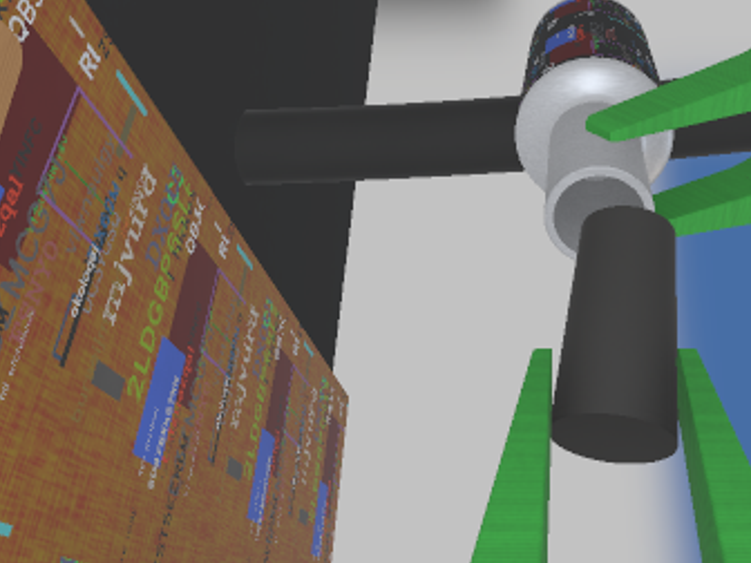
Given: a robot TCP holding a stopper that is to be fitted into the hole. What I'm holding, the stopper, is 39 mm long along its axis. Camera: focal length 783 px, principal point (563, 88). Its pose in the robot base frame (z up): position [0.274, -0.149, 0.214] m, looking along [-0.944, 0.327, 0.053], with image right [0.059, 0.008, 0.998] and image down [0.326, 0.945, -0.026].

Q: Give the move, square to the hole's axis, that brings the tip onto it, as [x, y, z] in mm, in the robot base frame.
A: [-0.4, 5.2, -5.0]

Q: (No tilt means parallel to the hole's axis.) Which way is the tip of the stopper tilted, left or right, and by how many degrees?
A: Right, 9 degrees

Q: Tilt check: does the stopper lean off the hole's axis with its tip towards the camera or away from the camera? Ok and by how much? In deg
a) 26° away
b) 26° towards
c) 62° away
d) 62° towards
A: b

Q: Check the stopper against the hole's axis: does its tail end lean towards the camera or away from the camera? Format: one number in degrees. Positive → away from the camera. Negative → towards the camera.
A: 26

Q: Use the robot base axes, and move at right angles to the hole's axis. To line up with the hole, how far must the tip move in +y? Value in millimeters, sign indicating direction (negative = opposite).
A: 5.2

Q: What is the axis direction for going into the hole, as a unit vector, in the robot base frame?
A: [-1.00, 0.00, 0.07]

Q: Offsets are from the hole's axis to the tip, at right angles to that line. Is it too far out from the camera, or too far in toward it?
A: Too far in toward the camera, 4.7 mm.

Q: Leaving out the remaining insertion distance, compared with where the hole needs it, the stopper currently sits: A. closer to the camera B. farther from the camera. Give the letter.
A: A

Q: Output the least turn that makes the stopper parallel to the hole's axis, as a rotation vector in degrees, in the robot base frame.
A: [-2, -7, -27]
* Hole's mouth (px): (599, 217)
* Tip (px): (628, 233)
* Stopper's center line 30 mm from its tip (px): (616, 385)
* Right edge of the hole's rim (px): (645, 213)
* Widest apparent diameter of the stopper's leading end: 95 px
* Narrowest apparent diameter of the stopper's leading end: 53 px
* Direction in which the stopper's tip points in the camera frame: [0.12, -0.72, 0.69]
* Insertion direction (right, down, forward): [0.01, -0.33, 0.94]
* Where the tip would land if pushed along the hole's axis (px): (623, 195)
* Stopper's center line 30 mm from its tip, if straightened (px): (640, 329)
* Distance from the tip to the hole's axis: 7.2 mm
